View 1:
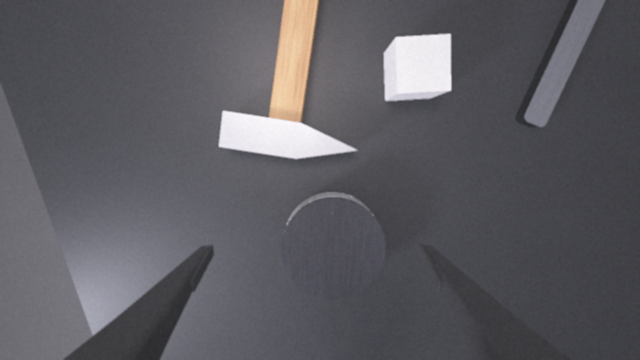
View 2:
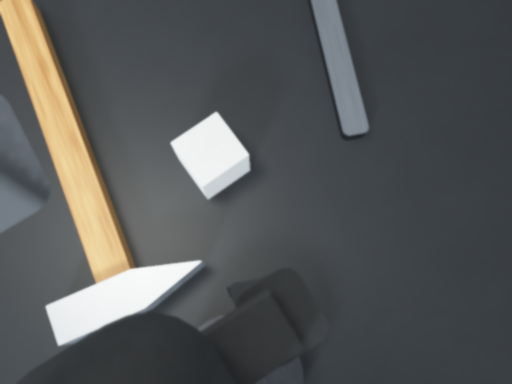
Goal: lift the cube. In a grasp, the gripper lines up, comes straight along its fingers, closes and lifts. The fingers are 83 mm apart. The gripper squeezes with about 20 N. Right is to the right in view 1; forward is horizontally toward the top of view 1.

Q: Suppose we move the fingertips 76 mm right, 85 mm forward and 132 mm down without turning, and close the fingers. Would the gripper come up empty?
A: No

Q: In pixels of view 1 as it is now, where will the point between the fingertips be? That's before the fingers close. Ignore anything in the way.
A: (411, 89)

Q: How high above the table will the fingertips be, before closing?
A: 20 mm

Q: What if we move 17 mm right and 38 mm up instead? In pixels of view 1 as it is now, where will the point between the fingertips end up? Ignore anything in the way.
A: (378, 297)

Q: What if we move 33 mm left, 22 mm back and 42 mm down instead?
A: (256, 260)

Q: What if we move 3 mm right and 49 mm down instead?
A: (322, 218)

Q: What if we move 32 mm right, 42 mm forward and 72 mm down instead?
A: (368, 144)
